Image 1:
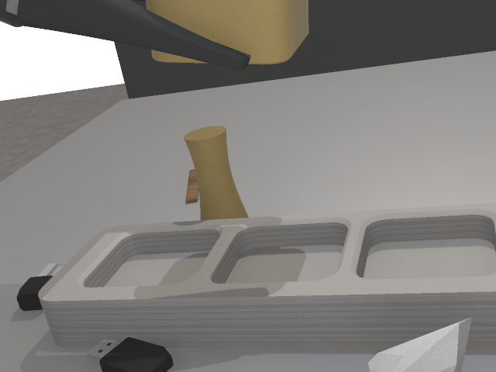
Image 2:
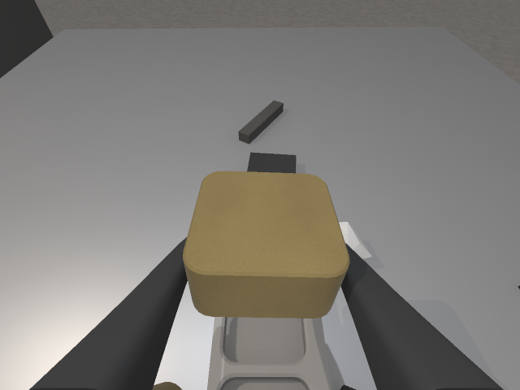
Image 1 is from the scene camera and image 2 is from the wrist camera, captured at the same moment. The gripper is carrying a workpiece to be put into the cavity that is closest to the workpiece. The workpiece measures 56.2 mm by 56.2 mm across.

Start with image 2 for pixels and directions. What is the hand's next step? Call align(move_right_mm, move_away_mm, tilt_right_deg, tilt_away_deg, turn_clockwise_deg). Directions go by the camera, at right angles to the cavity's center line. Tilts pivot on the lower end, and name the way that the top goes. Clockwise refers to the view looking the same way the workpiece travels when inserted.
align(1.8, 4.3, -2, -9, 0)
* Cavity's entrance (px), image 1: [280, 248]
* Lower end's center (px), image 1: [233, 45]
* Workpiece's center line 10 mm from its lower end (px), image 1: [232, 21]
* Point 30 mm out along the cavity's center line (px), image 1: [269, 188]
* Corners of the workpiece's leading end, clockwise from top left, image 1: [148, 61], [193, 30], [309, 31], [284, 65]
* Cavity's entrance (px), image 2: [264, 316]
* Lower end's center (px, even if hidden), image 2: [262, 257]
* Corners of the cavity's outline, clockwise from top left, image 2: [227, 278], [299, 278], [308, 361], [221, 361]
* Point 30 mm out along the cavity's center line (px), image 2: [264, 301]
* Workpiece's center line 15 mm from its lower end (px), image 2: [264, 235]
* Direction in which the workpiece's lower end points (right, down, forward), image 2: [-0.04, 0.77, 0.64]
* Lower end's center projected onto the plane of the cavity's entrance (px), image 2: [261, 322]
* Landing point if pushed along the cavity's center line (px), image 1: [272, 246]

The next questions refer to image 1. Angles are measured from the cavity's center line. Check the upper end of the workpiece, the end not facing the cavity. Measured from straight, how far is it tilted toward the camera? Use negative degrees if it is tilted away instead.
5°

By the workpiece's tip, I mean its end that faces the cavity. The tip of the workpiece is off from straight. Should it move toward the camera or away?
toward
